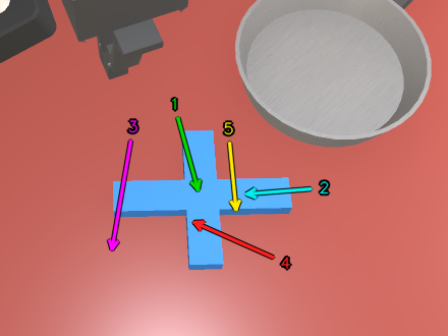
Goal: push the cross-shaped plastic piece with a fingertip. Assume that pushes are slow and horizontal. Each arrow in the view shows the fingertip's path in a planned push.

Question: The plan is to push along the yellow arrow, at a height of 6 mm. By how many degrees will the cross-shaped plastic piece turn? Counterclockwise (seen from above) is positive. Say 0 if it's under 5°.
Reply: -25
